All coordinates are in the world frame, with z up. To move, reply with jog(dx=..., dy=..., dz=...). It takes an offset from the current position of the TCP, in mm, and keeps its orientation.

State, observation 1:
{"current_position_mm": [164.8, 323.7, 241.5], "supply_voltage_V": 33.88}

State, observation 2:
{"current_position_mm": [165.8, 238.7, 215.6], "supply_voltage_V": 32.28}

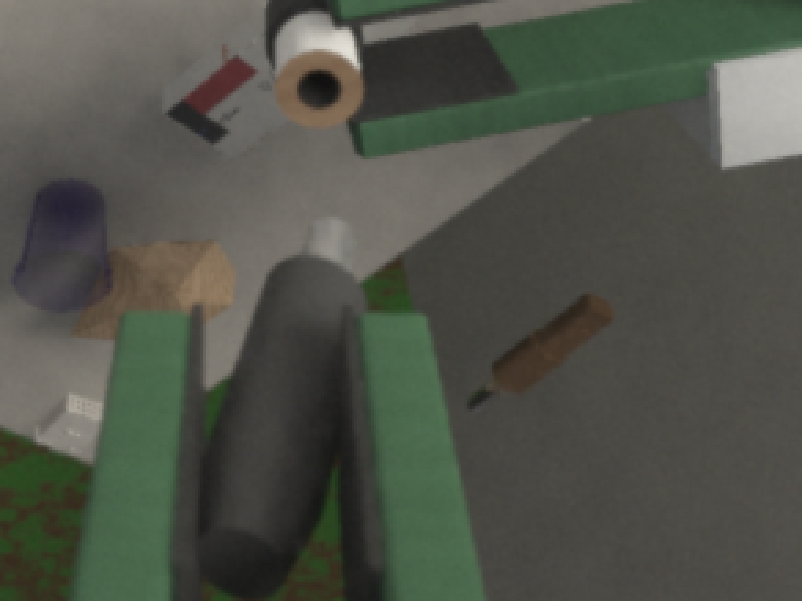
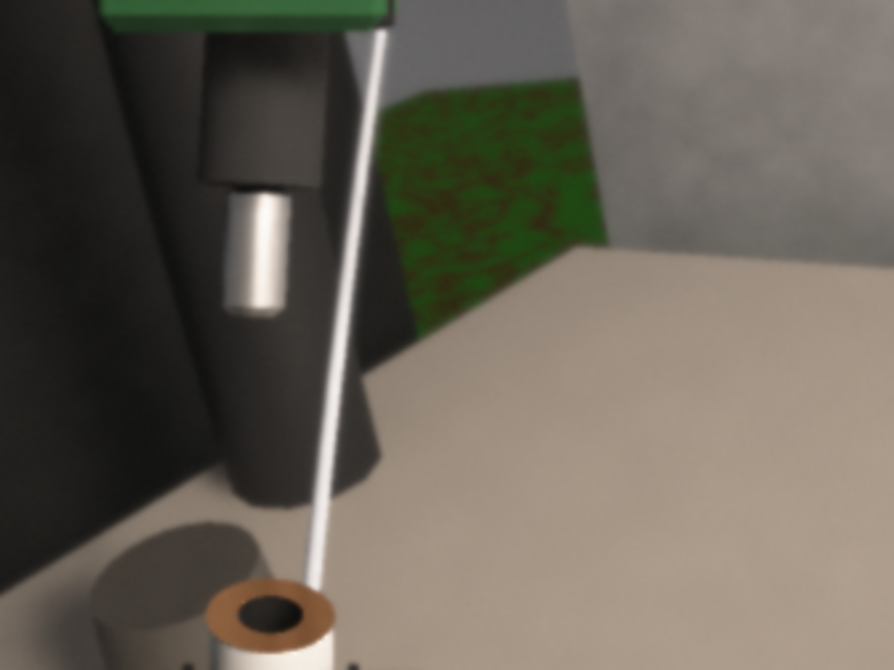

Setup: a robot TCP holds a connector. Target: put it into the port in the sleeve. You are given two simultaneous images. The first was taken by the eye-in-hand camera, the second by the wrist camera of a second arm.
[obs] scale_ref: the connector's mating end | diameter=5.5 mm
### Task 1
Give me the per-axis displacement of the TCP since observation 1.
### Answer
[1.0, -85.0, -25.9]

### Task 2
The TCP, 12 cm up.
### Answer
jog(dx=0.0, dy=0.0, dz=120.0)
